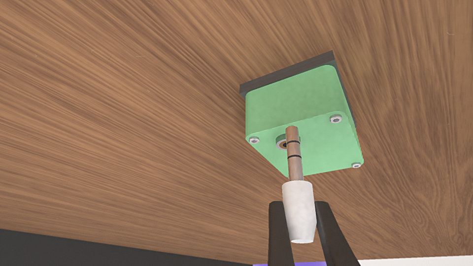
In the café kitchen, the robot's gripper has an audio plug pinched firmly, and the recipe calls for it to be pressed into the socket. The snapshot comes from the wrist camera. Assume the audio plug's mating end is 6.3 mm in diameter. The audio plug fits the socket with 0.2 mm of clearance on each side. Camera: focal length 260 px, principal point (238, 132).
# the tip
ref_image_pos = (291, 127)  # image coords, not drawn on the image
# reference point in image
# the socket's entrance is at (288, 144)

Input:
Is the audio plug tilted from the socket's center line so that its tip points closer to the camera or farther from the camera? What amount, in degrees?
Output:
1 degree farther

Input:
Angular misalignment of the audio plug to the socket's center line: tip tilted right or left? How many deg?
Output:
1 degree right

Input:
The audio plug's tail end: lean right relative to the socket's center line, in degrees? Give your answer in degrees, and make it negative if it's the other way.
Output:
-1

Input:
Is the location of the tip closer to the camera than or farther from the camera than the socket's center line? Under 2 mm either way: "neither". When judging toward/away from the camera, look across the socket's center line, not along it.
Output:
closer
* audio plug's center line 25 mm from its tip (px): (295, 175)
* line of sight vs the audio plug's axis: 57 degrees
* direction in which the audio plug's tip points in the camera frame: [0.03, -0.85, 0.53]

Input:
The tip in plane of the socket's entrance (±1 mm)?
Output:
no
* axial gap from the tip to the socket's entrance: 6 mm
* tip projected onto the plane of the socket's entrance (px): (290, 117)
